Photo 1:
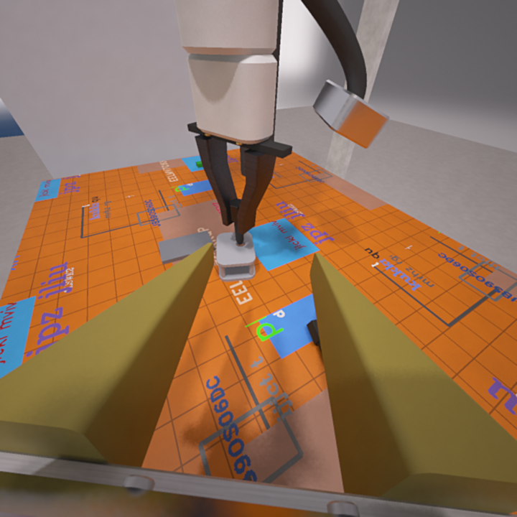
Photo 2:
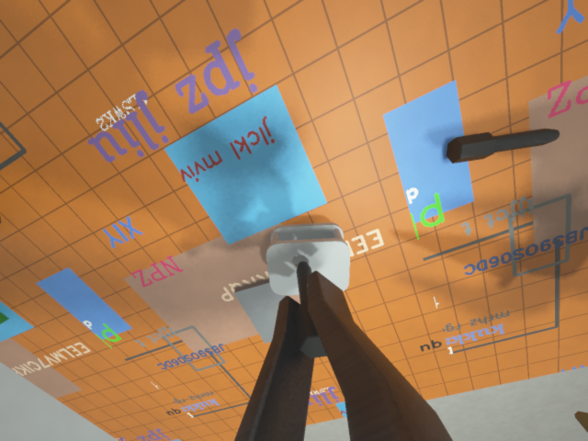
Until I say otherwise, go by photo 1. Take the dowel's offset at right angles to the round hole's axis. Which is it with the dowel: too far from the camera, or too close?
Too close to the camera, 1.7 mm.

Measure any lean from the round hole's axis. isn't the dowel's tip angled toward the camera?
no

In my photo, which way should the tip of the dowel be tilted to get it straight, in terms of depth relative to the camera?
Toward the camera
